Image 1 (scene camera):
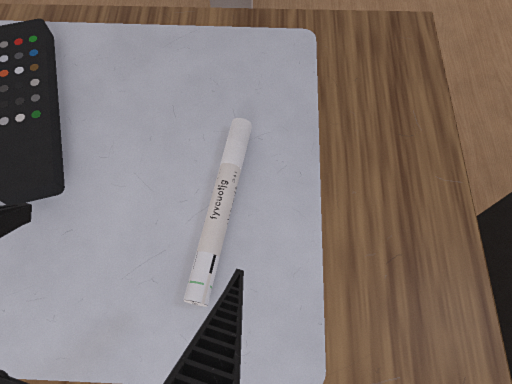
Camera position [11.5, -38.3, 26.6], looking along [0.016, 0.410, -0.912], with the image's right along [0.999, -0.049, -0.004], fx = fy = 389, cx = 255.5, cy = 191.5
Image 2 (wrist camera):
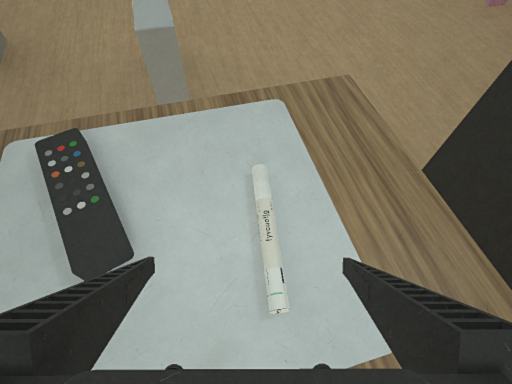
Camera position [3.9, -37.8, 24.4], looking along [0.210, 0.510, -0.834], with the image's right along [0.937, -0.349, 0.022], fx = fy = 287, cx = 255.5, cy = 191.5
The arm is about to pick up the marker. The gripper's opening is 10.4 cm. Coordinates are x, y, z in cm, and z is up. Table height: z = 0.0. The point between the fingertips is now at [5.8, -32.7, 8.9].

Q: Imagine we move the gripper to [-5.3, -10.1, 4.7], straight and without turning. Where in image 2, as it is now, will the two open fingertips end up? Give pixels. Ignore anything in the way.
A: [14, 107] and [120, 109]

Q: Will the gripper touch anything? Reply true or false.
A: false

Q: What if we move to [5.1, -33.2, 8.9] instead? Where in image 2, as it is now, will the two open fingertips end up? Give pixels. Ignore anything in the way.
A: [142, 276] and [334, 277]

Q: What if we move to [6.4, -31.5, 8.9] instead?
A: [162, 240] and [340, 241]

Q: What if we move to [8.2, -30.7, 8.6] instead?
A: [190, 223] and [358, 224]
